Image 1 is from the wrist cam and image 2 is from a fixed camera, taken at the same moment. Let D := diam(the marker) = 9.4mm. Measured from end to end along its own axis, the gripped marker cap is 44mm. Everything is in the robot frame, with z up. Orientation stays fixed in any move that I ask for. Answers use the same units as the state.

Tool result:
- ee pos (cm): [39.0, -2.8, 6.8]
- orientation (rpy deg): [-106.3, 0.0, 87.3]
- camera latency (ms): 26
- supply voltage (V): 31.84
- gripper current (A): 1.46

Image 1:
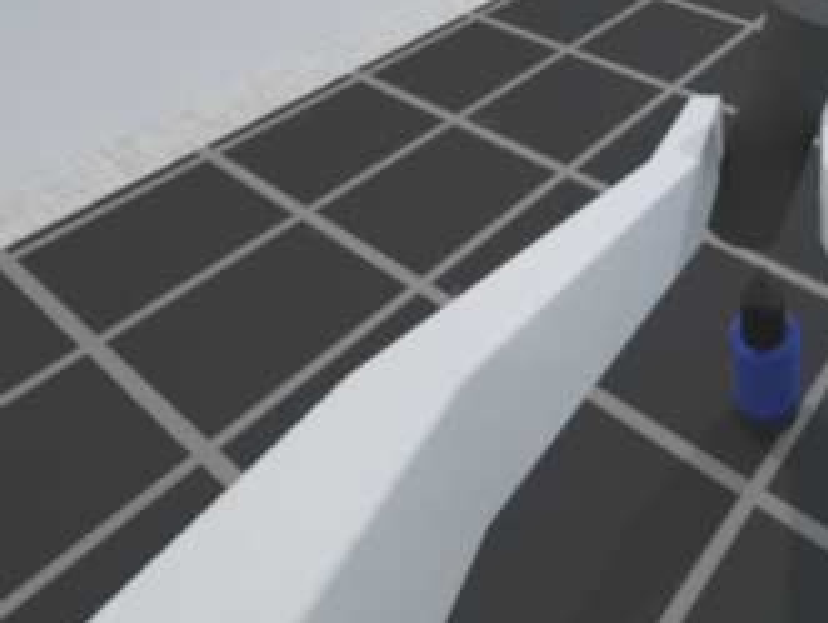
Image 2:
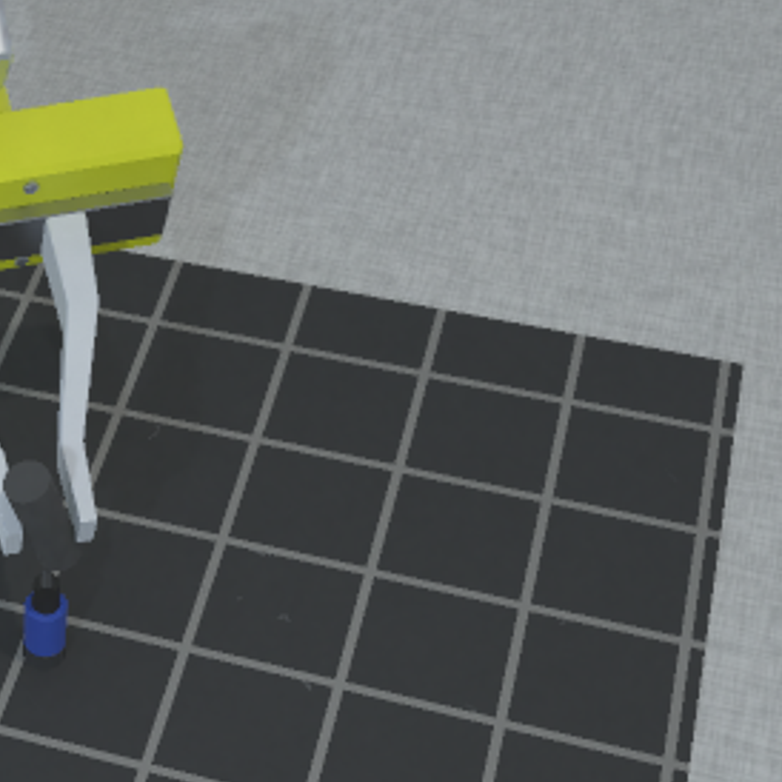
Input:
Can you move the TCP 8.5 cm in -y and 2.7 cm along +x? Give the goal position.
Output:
[41.7, -11.3, 6.8]
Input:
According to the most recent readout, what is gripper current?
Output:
1.46 A
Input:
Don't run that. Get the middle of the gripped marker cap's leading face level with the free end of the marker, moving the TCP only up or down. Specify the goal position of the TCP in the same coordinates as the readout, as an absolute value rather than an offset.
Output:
[39.0, -2.8, 5.8]
